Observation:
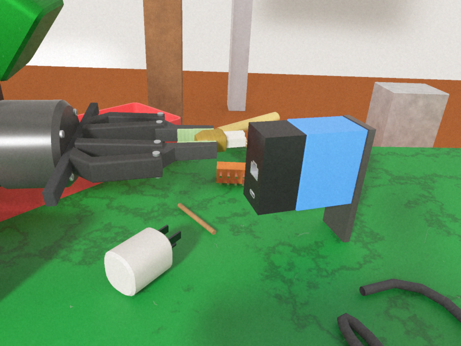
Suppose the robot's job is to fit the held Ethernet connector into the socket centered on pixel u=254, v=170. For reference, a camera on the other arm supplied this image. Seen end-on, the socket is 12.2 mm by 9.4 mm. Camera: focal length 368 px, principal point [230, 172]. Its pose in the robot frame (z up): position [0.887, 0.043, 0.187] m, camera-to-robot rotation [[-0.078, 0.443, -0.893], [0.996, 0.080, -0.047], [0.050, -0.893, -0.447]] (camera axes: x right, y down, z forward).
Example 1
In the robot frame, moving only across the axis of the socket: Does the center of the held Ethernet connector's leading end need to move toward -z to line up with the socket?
yes
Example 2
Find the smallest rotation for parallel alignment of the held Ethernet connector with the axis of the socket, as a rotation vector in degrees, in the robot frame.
[0, 0, 0]
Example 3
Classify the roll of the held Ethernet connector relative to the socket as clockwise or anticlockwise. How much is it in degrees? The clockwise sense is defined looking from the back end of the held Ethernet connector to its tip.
Can't tell exactly from this view: somewhere between 14.0 degrees clockwise and 15.0 degrees anticlockwise. A closer look or another angle would help.
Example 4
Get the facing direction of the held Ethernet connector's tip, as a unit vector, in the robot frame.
[-0.38, 0.93, 0.00]
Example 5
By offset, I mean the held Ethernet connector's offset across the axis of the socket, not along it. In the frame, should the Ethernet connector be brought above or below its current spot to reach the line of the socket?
Below
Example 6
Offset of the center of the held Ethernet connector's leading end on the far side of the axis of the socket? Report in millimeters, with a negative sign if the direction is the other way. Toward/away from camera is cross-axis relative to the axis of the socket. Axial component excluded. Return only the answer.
-0.3
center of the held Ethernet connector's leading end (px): [243, 138]
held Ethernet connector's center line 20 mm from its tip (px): [216, 140]
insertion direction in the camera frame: [0.95, -0.09, 0.29]
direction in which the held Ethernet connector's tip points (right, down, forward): [0.95, -0.09, 0.29]
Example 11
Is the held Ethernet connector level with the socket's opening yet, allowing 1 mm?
no
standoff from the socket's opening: 6.4 mm
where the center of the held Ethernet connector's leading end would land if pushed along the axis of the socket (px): [251, 138]
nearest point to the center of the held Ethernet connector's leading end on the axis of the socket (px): [246, 171]
